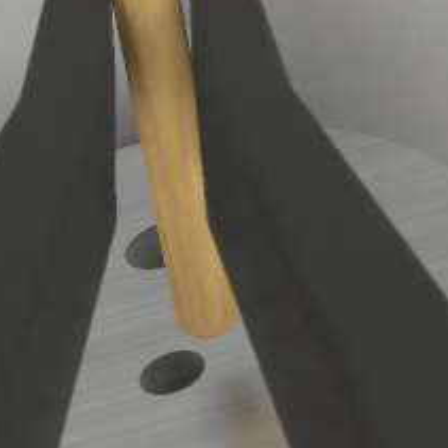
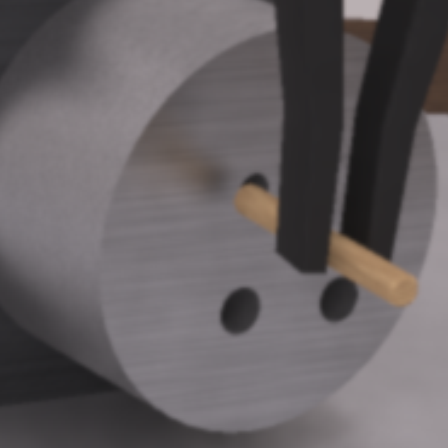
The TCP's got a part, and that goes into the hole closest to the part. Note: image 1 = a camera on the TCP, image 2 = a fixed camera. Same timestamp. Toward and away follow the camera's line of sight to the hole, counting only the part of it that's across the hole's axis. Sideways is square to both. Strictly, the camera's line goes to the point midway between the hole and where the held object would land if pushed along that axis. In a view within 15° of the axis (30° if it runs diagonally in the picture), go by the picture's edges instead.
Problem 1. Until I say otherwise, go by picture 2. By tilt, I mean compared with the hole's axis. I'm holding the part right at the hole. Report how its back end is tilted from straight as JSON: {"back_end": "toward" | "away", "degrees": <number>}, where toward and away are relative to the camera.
{"back_end": "toward", "degrees": 7.6}
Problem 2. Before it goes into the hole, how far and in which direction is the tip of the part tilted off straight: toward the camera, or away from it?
7.6° away from the camera
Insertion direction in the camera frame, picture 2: [-0.51, -0.24, 0.83]
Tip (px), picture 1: (208, 324)
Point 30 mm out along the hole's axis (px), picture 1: (82, 137)
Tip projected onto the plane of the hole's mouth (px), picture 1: (221, 359)
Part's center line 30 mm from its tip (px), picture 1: (160, 76)
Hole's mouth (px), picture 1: (172, 372)
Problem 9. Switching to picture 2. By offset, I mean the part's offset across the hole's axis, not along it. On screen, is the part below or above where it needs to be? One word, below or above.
below
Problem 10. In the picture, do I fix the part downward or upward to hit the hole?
Fix it upward in the picture.
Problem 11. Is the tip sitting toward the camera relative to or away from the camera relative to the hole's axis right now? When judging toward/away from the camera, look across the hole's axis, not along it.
Toward
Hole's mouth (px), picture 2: (254, 190)
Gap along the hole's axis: 5 mm
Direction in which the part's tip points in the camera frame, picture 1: [0.19, 0.89, 0.41]
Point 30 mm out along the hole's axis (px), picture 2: (344, 233)
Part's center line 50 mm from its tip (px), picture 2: (372, 272)
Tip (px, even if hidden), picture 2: (246, 198)
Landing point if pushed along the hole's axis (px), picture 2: (232, 192)
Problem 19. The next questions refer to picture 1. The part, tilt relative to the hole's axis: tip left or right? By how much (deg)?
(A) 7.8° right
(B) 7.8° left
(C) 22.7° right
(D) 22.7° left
B
